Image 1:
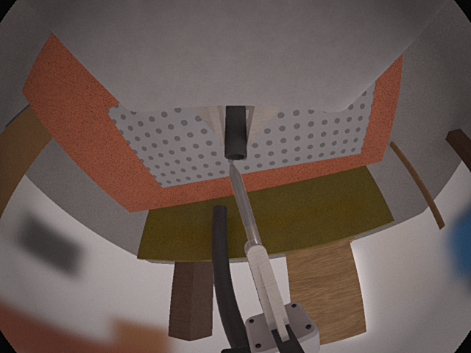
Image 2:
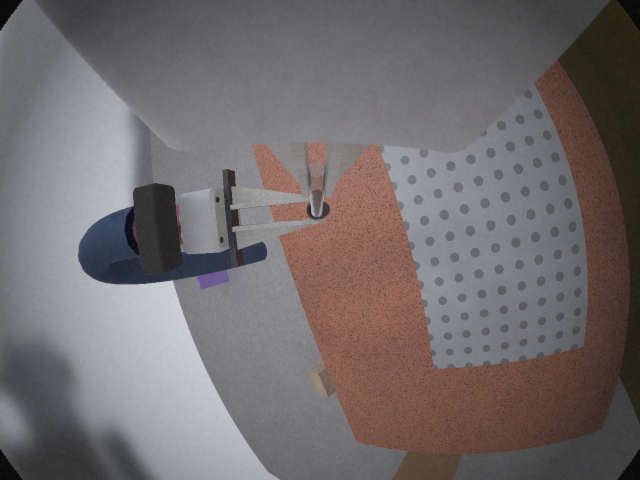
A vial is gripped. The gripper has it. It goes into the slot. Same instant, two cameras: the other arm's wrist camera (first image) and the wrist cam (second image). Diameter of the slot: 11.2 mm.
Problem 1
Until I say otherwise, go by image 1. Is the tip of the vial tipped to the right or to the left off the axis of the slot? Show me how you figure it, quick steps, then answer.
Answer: Tip at [230, 162]
50 mm back along its center line: [252, 233]
If it were straight, that would be at [230, 238]
The difference has a component of 22.2 px to the right
At about 1.52 px/mm, that's 22.2 / 1.52 = 14.6 mm
Its back end leans asin(14.6 / 50) = 17° that way, so its tip points to the left
Answer: left

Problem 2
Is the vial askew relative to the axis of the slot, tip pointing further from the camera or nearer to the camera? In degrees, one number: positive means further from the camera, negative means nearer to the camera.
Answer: -9

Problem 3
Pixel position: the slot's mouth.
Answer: [235, 157]

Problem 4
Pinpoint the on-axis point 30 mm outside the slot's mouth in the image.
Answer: [235, 202]

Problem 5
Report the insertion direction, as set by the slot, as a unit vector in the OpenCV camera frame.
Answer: [0.00, -0.98, 0.21]

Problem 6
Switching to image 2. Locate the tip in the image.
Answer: [316, 214]

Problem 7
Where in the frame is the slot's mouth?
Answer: [315, 210]

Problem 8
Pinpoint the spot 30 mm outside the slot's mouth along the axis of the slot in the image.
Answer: [309, 211]

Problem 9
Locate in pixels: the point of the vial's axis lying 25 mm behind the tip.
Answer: [316, 204]

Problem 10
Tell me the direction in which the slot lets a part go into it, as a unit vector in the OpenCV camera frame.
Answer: [0.13, -0.14, 0.98]

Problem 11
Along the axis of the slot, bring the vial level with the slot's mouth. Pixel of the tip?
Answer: [317, 214]

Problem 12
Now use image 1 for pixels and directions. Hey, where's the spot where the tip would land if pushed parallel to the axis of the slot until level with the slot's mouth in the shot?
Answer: [231, 157]

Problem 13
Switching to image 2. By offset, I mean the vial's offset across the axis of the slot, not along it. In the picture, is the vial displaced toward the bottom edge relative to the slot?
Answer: Yes

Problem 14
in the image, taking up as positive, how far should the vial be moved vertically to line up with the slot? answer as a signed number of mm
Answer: +3.1 mm
